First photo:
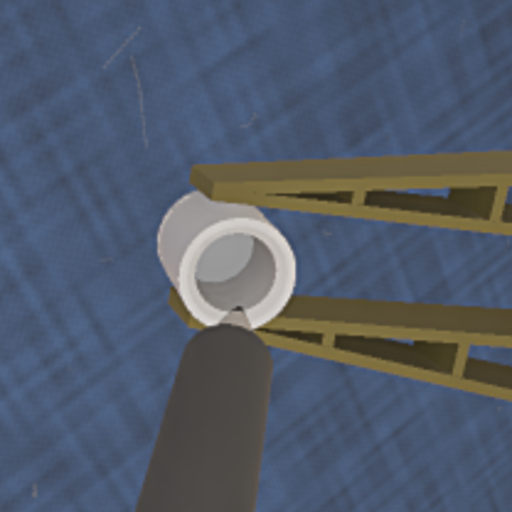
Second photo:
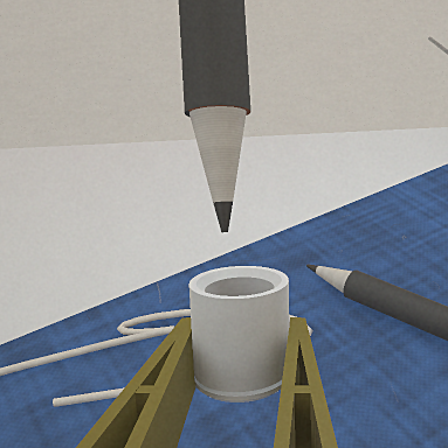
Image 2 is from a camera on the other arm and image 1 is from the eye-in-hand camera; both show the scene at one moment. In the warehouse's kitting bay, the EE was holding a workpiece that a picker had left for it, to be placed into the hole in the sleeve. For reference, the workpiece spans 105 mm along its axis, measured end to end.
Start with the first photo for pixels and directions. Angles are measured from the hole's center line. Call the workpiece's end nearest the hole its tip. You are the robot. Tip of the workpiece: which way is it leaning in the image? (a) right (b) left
a
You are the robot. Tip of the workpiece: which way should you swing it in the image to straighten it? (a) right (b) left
b
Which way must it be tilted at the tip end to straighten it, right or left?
left
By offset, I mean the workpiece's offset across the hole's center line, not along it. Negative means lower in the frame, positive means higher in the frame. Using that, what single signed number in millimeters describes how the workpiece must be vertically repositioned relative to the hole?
+2.7 mm
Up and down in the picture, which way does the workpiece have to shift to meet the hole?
Up
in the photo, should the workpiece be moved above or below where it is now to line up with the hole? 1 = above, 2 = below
1
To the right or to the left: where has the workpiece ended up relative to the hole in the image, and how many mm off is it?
To the left, 2.3 mm
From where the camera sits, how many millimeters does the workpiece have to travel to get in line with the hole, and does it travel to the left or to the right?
2.3 mm, to the right
